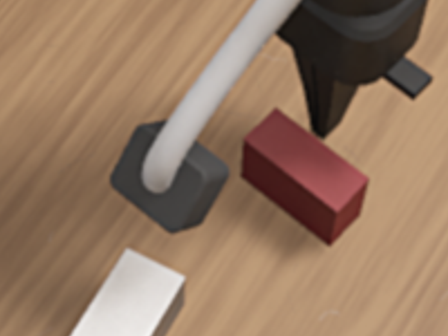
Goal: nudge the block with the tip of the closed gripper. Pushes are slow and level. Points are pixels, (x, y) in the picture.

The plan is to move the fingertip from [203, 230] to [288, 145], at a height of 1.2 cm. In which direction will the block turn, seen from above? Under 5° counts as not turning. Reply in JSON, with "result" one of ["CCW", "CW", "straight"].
{"result": "CW"}
